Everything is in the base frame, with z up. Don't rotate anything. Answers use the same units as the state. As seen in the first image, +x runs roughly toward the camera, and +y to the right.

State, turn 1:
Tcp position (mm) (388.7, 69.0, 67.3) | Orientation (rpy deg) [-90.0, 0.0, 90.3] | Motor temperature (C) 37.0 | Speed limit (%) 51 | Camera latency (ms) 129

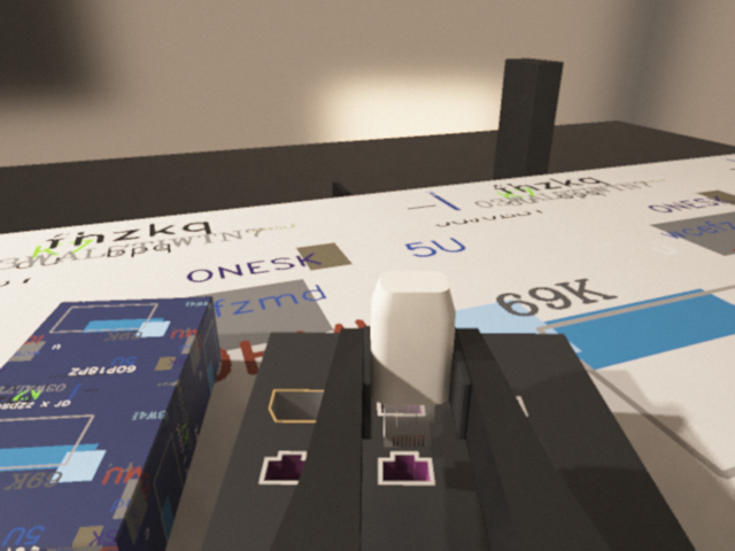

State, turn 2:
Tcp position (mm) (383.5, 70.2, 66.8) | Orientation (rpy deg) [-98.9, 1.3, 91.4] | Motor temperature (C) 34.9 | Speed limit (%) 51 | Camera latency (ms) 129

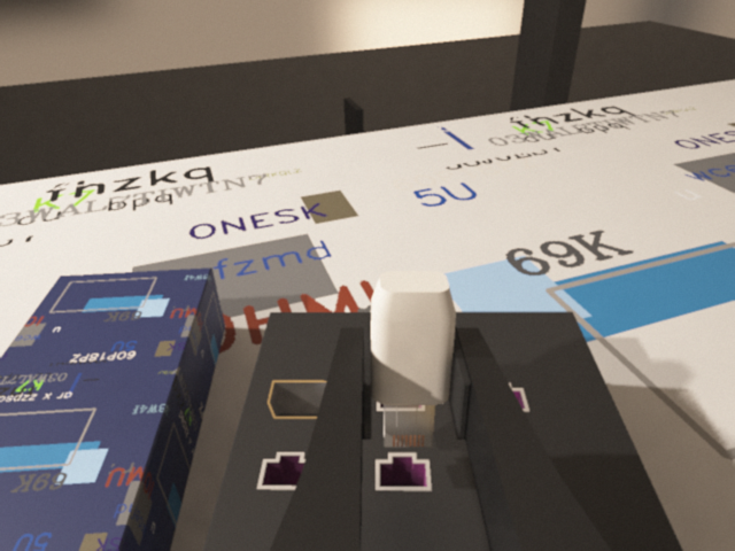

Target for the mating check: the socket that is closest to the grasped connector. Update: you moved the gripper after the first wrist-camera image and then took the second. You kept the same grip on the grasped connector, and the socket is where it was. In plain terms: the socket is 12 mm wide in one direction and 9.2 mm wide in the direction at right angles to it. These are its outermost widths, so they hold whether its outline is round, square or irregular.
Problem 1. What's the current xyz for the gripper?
(383.5, 70.2, 66.8)
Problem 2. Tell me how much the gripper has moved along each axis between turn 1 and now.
(-5.2, 1.2, -0.5)
